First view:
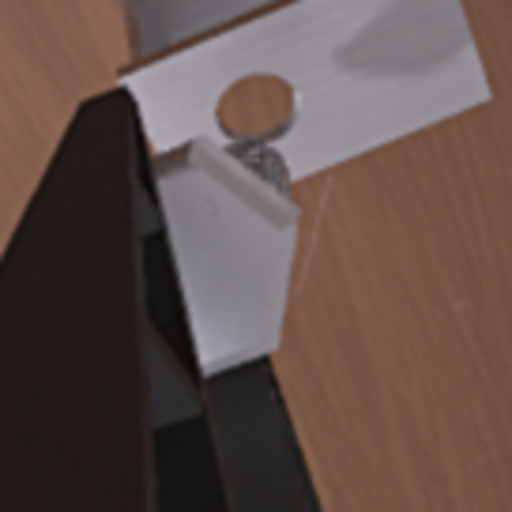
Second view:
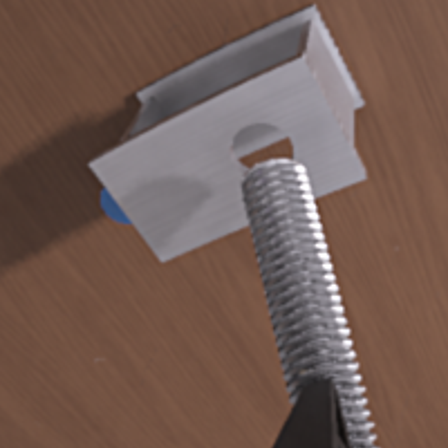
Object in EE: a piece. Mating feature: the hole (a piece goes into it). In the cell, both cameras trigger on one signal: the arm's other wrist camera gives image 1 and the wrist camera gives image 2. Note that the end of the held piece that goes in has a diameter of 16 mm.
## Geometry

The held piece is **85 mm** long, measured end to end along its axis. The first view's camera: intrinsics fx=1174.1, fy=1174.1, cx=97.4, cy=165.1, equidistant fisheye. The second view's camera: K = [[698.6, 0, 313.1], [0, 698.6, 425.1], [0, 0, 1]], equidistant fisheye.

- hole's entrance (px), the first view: [258, 110]
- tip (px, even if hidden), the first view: [248, 180]
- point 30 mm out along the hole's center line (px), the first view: [285, 204]
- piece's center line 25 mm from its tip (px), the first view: [232, 199]
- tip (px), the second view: [272, 176]
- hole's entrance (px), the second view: [261, 152]
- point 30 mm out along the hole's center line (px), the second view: [247, 210]
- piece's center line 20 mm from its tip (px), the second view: [290, 249]
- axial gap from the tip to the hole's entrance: 19 mm
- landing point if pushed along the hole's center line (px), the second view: [279, 142]
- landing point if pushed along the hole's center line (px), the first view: [233, 123]

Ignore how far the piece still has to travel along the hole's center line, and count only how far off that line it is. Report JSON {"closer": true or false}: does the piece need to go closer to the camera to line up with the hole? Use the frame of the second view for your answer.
{"closer": false}

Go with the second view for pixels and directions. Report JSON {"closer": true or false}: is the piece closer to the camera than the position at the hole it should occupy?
{"closer": true}

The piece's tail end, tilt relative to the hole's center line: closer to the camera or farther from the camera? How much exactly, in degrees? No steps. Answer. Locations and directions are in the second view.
25 deg farther

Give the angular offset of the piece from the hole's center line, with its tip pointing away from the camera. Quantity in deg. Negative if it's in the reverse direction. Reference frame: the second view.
-25

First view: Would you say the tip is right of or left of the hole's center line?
left

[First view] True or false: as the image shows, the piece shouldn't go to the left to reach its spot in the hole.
True
